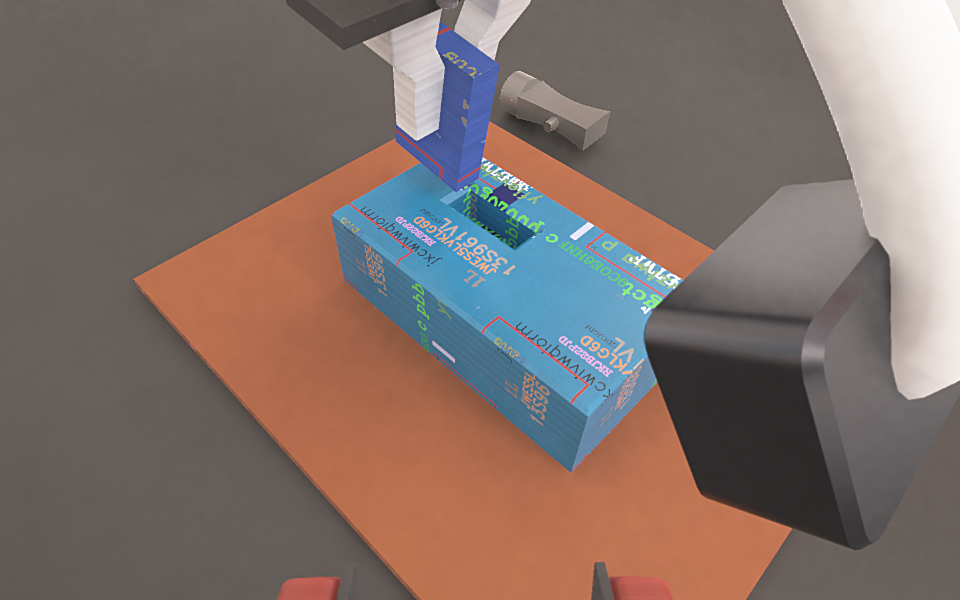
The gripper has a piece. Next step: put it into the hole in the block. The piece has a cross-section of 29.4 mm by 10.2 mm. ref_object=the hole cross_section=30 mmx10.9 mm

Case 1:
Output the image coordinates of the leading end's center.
(436, 159)
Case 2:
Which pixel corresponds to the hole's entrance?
(491, 214)
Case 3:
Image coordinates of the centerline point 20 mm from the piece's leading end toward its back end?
(441, 111)
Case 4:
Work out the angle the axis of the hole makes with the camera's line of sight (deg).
48
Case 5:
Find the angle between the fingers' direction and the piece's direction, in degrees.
0
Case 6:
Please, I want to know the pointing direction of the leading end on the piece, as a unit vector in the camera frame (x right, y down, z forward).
[-0.14, 0.56, 0.82]
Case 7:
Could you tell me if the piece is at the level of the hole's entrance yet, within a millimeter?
no
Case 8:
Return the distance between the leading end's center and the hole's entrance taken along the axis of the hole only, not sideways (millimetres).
10.2
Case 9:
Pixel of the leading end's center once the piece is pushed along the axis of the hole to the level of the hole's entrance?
(437, 184)
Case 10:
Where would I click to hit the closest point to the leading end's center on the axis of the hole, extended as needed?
(492, 189)
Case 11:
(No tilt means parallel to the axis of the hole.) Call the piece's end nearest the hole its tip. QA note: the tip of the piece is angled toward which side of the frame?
Left
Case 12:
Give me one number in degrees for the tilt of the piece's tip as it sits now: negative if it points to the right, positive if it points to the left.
+6°
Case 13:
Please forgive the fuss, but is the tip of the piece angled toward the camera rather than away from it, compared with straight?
No
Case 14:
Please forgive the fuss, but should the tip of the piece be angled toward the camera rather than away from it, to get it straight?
Yes
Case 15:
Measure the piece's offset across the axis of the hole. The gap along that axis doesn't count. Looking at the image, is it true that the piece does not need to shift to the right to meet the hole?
No
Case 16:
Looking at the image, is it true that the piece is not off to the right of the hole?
Yes
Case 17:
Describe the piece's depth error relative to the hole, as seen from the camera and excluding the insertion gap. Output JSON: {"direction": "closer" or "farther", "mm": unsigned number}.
{"direction": "farther", "mm": 15.0}
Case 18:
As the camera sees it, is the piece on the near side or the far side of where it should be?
the far side
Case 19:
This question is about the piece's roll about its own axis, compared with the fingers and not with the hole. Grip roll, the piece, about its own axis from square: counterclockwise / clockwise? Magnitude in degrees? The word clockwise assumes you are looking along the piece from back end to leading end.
0°
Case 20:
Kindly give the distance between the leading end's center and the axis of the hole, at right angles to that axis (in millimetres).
23.6
